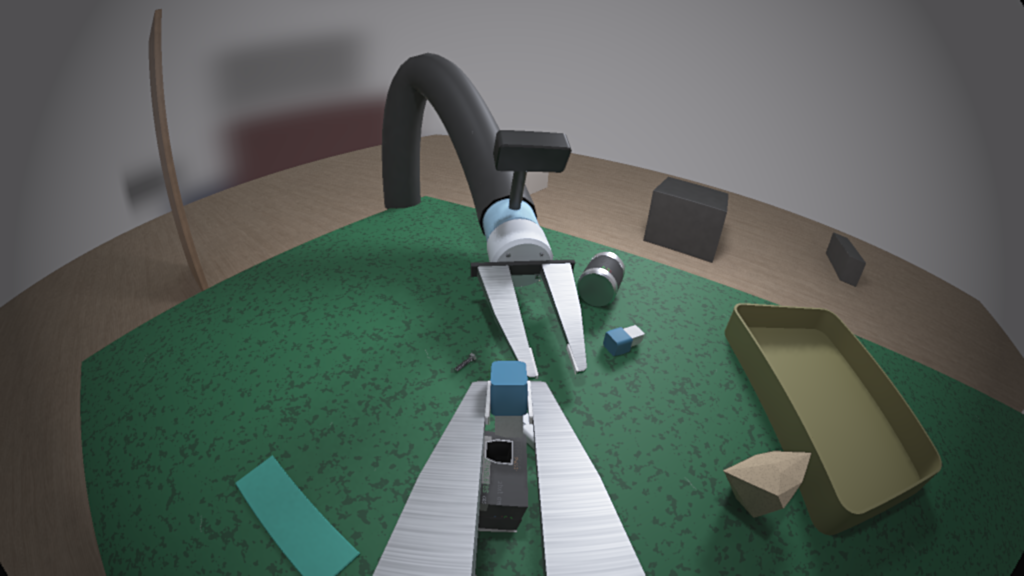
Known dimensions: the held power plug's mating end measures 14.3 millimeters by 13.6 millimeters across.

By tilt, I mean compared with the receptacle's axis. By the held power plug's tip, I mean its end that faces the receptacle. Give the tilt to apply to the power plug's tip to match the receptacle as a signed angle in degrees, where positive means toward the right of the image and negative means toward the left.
-11°
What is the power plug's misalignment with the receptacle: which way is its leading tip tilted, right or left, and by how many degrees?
Right, 11 degrees
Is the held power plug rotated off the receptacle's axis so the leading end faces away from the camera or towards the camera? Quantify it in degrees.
towards, 9 deg
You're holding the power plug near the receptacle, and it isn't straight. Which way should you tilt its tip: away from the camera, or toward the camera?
away
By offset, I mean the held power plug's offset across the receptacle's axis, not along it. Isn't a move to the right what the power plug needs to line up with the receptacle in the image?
No
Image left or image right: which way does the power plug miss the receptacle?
Image right
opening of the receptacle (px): (499, 451)
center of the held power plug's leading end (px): (509, 428)
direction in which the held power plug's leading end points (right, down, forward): [0.00, 0.94, 0.33]
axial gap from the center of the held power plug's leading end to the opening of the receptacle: 25 mm
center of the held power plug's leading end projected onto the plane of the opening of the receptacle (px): (501, 453)
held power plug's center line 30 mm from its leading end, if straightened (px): (519, 390)
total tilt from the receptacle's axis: 15 deg
